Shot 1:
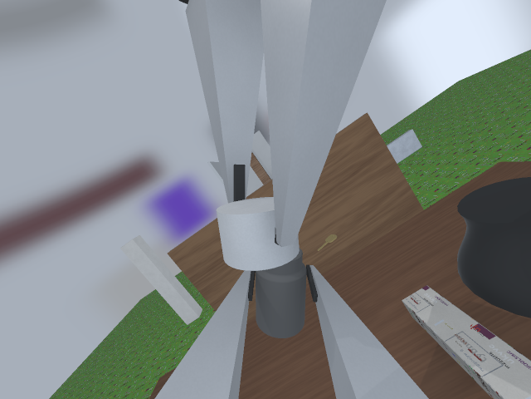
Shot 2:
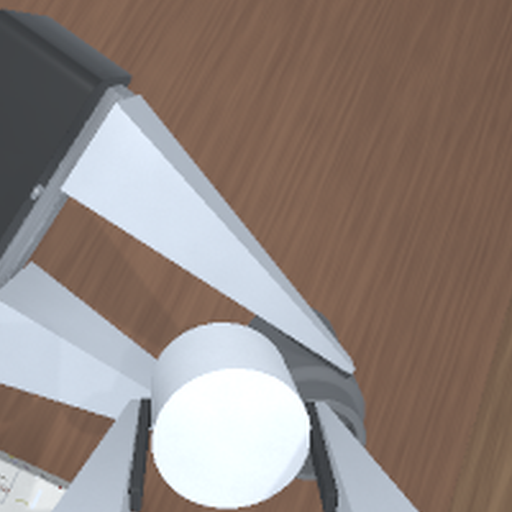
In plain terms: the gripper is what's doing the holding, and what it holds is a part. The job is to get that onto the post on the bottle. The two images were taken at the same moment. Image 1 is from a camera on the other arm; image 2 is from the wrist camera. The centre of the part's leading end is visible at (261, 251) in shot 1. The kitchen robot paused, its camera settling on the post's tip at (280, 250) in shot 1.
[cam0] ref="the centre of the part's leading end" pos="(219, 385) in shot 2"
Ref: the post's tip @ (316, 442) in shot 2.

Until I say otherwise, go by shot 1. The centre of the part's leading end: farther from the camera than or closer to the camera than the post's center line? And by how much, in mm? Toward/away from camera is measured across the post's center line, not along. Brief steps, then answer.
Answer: Shot 1: leading end at (261, 251), post at (280, 250)
Shot 2: leading end at (219, 385), post at (316, 442)
Let g be the gap along the axis, d the offset away from shot 1's camera, and s the offset to the right in shot 1
s ≈ -11.5 mm
In shot 1 it looks -0.7 mm out along the axis: 0.91 g + 0.42 d + 0.02 s = -0.7
In shot 2 it looks -20.7 mm across the axis (right is positive): 0.62 d - 0.79 s = -20.7
Solving: g = 21.7 mm, d = -48.0 mm
Final answer: closer, 48.0 mm
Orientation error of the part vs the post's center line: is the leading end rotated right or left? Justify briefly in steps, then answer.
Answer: Leading end at (261, 251)
20 mm back along its center line: (256, 212)
If it were straight, that would be at (261, 212)
The difference has a component of 4.4 px left
At about 2.1 px/mm, that's 4.4 / 2.1 = 2.1 mm
Its tail end leans asin(2.1 / 20) = 6° that way, so its leading end points right
Final answer: right
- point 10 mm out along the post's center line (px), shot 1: (281, 237)
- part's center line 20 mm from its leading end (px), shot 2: (229, 430)
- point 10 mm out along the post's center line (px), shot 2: (322, 464)
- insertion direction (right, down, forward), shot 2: [0.01, -0.33, 0.95]
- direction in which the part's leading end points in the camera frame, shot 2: [-0.06, -0.25, 0.97]
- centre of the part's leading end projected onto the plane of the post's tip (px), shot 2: (215, 341)
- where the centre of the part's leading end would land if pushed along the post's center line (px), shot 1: (261, 291)
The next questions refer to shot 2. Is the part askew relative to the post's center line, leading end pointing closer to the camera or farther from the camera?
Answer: farther
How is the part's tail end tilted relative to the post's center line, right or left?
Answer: right
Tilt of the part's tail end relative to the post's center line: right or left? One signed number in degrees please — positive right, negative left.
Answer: 5
